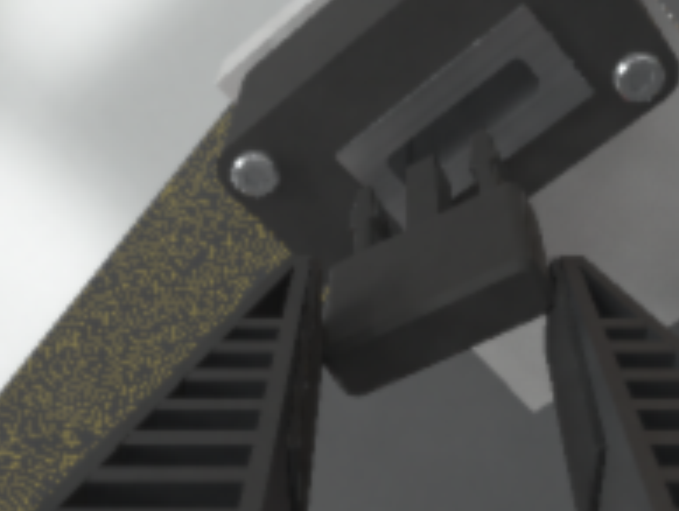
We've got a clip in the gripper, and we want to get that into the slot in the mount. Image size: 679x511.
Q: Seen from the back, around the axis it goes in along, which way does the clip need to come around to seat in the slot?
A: Counterclockwise
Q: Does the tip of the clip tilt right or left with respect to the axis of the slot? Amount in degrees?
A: 0.0 degrees
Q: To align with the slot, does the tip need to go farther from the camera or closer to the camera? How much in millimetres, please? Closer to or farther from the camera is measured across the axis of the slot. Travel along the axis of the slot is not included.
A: Closer, 6 mm
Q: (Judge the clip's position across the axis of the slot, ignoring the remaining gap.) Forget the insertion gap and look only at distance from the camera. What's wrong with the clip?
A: Too far from the camera.
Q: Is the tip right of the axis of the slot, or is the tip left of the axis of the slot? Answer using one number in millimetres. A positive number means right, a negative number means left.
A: -6
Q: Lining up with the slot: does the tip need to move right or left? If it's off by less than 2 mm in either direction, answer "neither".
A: Right
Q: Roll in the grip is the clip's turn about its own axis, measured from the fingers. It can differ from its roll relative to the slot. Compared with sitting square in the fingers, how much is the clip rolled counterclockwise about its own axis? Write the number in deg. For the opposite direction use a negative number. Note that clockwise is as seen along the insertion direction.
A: 28.7
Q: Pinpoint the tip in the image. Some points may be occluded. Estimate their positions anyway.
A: [427, 173]
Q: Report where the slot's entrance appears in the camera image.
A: [463, 125]
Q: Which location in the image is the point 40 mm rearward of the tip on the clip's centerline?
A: [436, 328]
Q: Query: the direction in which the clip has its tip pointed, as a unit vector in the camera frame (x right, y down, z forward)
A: [0.00, -0.54, 0.84]
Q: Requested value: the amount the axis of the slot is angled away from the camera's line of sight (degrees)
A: 23.1 degrees
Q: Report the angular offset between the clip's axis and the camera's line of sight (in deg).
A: 25.3 degrees
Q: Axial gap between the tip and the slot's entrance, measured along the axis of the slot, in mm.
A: 2 mm
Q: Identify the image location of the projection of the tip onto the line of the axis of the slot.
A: [463, 132]
